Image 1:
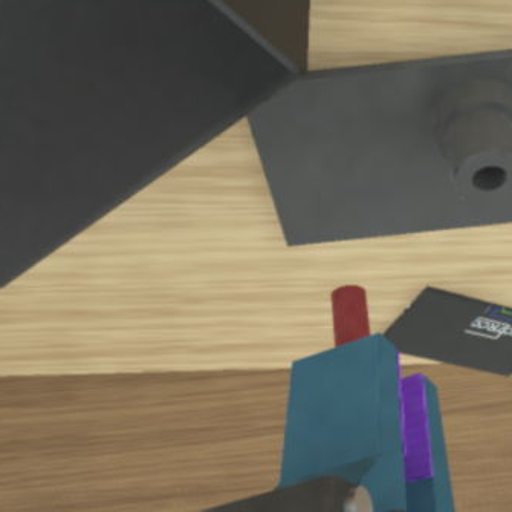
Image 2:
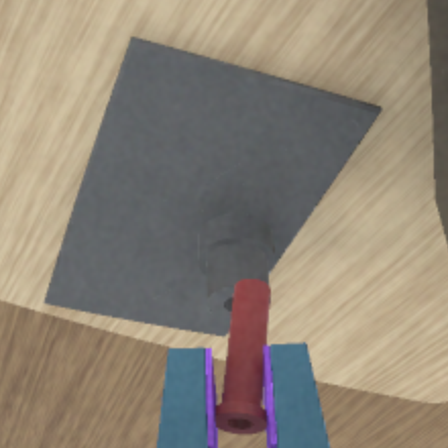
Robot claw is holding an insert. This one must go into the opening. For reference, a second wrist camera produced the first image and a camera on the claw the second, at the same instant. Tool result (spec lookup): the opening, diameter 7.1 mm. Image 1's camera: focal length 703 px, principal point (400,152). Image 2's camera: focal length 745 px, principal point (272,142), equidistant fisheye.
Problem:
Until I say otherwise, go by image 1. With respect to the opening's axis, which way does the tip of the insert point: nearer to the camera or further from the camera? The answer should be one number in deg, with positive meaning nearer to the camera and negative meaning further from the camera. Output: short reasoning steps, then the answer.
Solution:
If it were straight, the insert would be seen about 56° from end-on
It's seen about 62° from end-on
Its tail end leans 62 - 56 = 6° further from the camera, so its tip points nearer to the camera
Final answer: 6

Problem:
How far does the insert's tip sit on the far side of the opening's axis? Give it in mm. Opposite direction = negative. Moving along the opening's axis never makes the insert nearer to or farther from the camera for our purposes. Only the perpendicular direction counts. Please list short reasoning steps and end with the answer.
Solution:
Image 1: tip at (348,293), opening at (489,178)
Image 2: tip at (252,289), opening at (238,304)
Let g be the gap along the axis, d the offset away from image 1's camera, and s the offset to the right in image 1
s ≈ -29.9 mm
In image 1 it looks 15.8 mm out along the axis: 0.74 g + 0.66 d + 0.1 s = 15.8
In image 2 it looks -2.7 mm out along the axis: 0.84 g - 0.2 d + 0.51 s = -2.7
Solving: g = 17.1 mm, d = 9.3 mm
Final answer: 9.3
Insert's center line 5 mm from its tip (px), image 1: (350,317)
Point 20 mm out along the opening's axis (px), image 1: (507,260)
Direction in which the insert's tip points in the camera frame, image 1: [-0.13, -0.77, 0.62]
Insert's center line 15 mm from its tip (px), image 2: (245,360)
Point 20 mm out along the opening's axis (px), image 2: (243,381)
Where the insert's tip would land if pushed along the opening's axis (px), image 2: (248,218)
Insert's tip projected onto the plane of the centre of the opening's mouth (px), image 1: (347,224)
